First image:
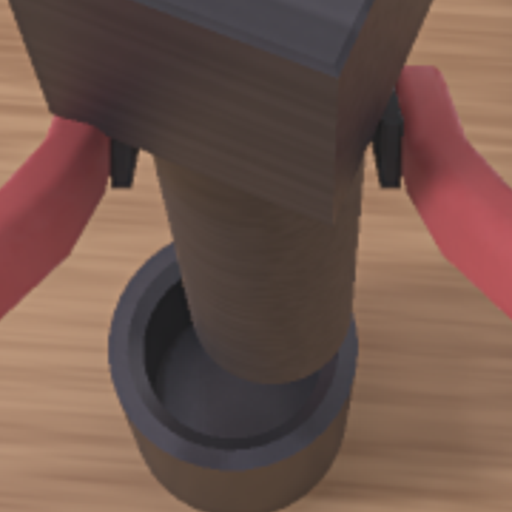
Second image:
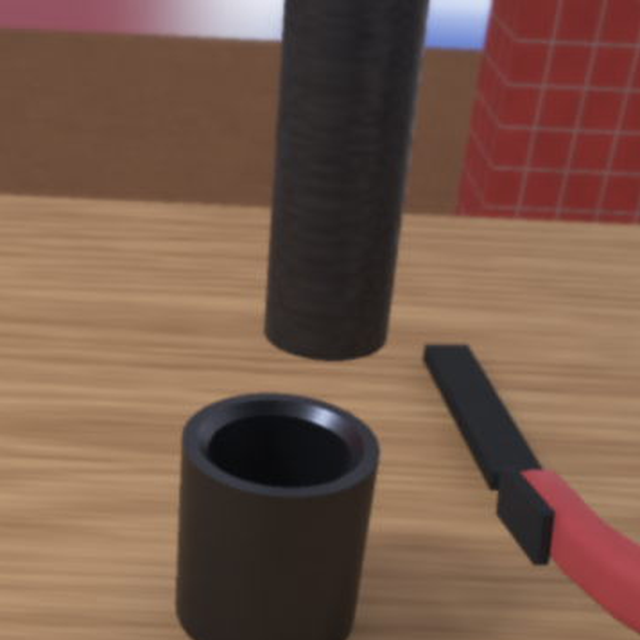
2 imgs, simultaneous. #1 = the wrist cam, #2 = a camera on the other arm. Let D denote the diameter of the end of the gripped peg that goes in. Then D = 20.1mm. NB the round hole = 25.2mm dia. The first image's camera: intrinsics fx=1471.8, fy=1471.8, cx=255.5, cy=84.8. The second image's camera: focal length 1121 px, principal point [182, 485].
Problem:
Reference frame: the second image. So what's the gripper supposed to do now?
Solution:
Shift the gripped peg 5.6 mm to the left. Then push it straight in.
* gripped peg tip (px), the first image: [271, 304]
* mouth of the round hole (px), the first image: [232, 343]
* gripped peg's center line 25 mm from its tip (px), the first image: [266, 234]
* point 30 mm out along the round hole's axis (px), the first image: [225, 274]
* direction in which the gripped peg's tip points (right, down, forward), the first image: [0.03, 0.44, 0.90]
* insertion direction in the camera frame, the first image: [0.01, 0.43, 0.90]
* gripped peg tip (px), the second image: [325, 333]
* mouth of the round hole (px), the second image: [280, 441]
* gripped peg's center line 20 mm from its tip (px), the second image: [336, 214]
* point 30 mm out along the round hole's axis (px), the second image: [295, 280]
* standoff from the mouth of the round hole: 21.4 mm
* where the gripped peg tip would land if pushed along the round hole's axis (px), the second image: [312, 444]
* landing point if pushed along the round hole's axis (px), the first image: [272, 351]
